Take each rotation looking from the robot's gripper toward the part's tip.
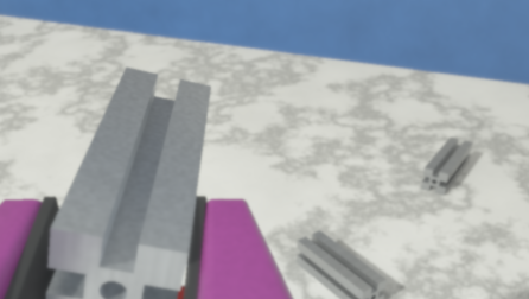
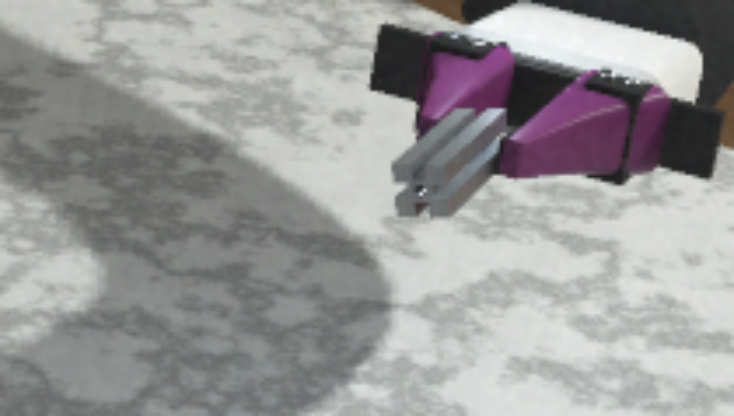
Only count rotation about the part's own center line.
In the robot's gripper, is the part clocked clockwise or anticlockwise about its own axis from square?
clockwise

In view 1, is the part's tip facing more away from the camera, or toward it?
away

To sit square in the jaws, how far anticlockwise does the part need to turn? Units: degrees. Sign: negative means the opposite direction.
13
